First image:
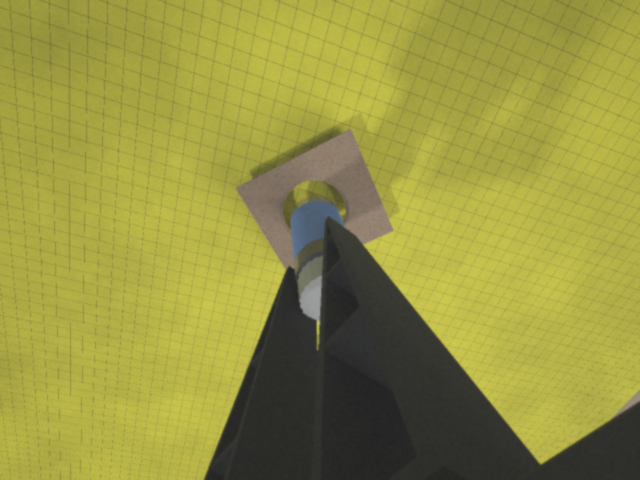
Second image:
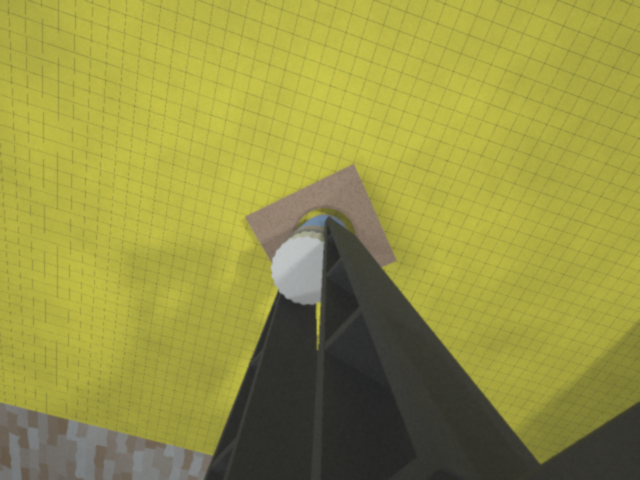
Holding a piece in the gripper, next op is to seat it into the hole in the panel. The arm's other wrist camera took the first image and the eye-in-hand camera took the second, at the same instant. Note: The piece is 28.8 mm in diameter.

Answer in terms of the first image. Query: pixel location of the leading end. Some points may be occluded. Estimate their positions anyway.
(314, 216)
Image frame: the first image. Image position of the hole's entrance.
(314, 212)
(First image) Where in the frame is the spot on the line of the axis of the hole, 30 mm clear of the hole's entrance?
(315, 230)
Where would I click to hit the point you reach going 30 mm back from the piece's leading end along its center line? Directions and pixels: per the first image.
(320, 244)
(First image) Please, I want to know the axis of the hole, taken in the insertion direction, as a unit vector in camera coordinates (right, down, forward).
[-0.04, -0.40, 0.92]
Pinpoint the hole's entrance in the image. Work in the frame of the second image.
(325, 237)
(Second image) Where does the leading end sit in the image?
(325, 237)
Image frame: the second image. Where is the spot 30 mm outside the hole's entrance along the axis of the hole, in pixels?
(324, 257)
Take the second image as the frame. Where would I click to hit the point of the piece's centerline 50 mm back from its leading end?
(313, 257)
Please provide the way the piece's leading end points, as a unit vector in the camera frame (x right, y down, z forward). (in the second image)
[0.12, -0.20, 0.97]
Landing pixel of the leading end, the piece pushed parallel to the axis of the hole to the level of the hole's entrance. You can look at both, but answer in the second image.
(325, 235)
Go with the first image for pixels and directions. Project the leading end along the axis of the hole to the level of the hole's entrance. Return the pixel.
(314, 214)
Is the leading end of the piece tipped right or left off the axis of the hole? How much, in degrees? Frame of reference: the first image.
left, 4.4 deg
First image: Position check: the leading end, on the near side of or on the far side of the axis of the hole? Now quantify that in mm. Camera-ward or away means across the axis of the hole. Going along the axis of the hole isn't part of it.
far side, 1.7 mm
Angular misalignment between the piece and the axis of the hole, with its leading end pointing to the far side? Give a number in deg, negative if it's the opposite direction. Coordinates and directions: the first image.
-9.3
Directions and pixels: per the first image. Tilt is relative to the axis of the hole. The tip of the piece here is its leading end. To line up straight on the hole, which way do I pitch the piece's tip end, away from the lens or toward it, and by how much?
Away from the lens, 9.3°
